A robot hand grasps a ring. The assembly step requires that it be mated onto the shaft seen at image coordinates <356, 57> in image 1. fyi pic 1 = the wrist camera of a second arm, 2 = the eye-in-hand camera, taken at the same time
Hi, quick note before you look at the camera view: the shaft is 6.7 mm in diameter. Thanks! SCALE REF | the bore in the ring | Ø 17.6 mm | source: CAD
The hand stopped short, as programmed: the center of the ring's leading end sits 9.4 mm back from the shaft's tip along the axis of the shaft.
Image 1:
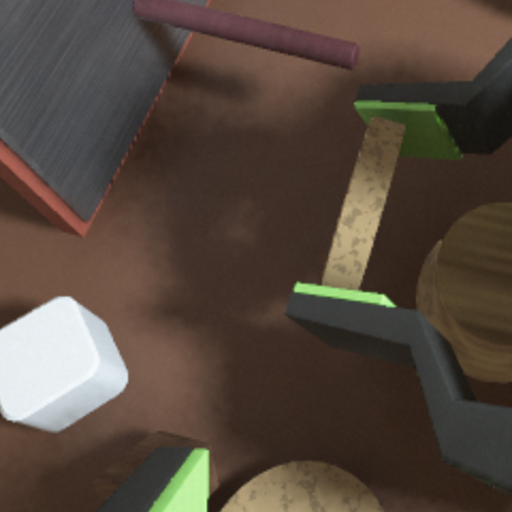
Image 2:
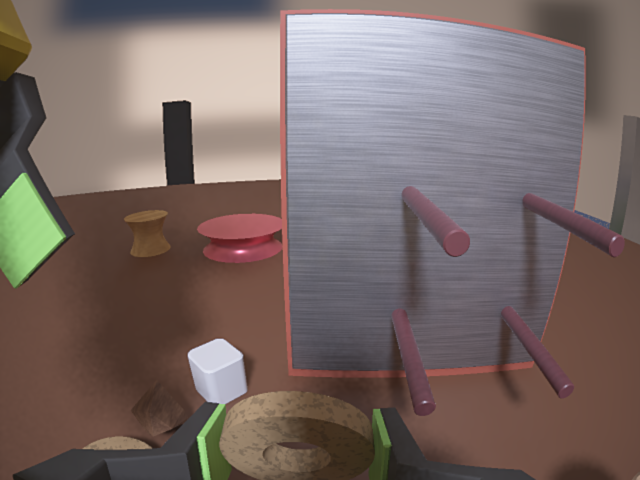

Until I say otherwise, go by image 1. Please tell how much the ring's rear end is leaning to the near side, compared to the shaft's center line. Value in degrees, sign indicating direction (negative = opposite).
-8
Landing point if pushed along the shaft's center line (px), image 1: (304, 193)
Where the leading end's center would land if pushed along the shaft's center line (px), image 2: (301, 410)
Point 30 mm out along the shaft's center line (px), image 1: (476, 86)
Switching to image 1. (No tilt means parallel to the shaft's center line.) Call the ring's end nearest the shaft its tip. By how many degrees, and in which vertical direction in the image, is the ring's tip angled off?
2° up
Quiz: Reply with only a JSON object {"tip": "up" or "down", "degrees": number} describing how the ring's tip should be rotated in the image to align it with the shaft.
{"tip": "down", "degrees": 2}
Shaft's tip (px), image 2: (425, 409)
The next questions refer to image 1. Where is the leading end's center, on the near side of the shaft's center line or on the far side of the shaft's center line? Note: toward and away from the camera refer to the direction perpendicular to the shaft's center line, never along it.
Near side
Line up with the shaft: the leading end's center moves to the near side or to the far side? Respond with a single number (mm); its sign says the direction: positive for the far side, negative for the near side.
15.3
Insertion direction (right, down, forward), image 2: [0.05, -0.32, 0.95]
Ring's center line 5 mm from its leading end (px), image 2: (297, 449)
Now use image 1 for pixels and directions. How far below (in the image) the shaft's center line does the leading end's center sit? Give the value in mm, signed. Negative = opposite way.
33.0
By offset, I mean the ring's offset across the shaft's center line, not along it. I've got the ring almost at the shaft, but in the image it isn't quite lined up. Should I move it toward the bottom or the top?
top
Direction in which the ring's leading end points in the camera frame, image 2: [0.02, -0.45, 0.89]
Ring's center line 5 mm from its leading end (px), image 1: (368, 210)
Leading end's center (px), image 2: (298, 434)
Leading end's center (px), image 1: (345, 204)
